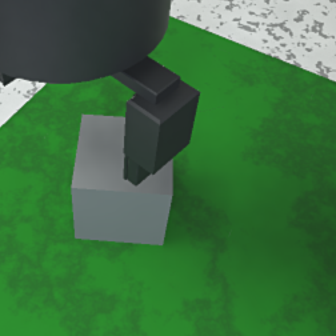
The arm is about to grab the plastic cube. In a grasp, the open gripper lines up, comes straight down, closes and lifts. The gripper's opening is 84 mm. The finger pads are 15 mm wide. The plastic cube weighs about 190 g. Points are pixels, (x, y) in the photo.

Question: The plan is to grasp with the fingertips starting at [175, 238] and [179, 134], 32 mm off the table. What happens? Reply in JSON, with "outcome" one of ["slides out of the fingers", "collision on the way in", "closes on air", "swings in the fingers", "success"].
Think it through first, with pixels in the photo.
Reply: Way in: clear.
The fingers overlap it by 27 mm from their tips.
Width at the pads: 58 mm
Once gripped, the pads press on it about 10° from head-on.
Weight: about 190 g
Center of mass: [123, 180], 30 mm horizontally from the middle of where it's gripped
The pads can hold that.
Answer: {"outcome": "success"}
